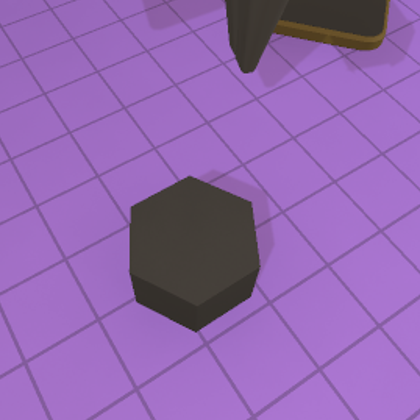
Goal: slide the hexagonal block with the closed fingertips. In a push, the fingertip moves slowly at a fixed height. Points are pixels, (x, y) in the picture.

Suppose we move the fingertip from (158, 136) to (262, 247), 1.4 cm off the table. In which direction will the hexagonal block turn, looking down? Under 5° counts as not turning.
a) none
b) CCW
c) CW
c
